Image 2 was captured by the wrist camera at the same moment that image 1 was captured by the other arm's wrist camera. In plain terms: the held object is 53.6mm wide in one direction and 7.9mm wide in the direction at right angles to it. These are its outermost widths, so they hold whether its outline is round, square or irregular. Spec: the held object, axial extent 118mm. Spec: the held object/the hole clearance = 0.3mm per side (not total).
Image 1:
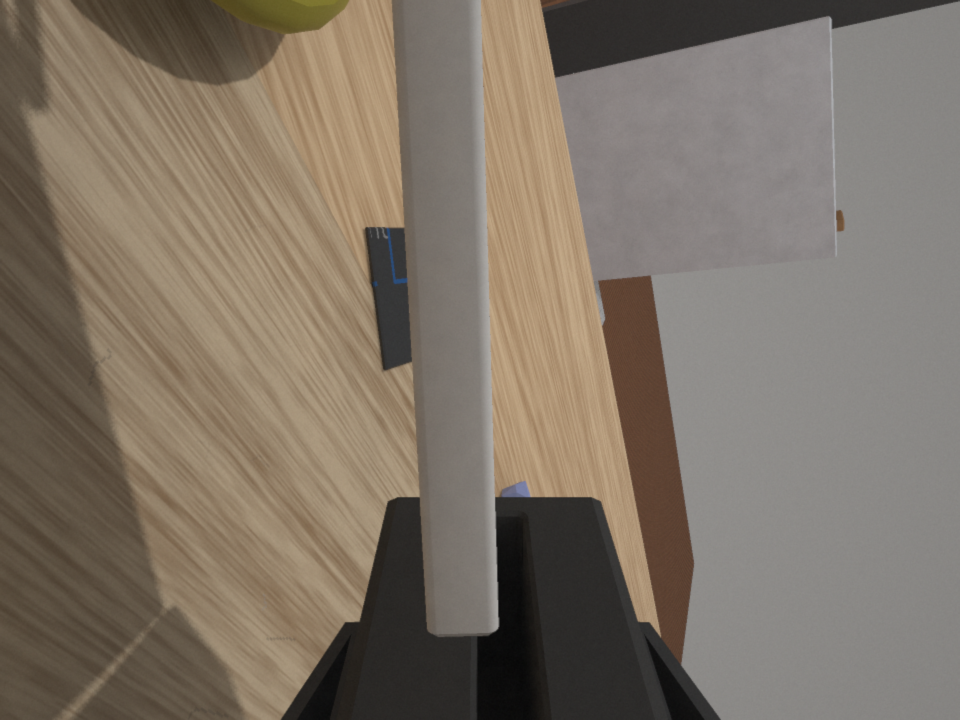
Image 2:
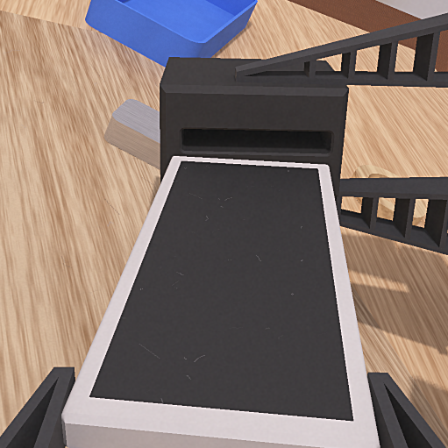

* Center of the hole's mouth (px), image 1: [505, 612]
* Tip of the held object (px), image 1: [467, 526]
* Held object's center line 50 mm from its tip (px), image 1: [453, 170]
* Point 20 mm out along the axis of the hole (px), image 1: [507, 493]
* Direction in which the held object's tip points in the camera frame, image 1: [0.03, 0.97, 0.24]
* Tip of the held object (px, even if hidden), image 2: [249, 169]
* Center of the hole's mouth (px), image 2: [256, 142]
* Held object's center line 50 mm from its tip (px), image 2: [240, 243]
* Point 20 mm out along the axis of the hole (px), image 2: [260, 162]
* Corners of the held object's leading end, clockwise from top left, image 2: [175, 157], [325, 166], [323, 181], [175, 172]
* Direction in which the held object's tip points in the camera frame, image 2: [0.10, -0.37, 0.93]
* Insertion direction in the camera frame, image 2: [0.00, -0.34, 0.94]
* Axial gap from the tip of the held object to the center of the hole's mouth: 12.8 mm
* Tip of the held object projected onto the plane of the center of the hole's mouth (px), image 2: [247, 156]
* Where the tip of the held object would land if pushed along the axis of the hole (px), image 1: [468, 598]
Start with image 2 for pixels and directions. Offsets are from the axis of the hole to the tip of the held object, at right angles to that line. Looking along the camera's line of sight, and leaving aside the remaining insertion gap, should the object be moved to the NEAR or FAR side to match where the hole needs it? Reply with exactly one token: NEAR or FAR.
NEAR
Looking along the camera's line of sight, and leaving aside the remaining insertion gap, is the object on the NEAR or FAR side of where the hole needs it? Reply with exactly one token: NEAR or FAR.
FAR
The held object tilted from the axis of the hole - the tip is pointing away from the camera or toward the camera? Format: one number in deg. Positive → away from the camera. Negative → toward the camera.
-1
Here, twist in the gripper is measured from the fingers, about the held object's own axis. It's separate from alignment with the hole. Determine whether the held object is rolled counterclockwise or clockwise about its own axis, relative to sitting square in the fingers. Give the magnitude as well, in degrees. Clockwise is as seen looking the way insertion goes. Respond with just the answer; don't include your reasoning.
0°
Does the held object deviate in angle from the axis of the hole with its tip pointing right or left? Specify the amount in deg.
Right, 6°
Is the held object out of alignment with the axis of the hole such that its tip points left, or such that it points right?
Right
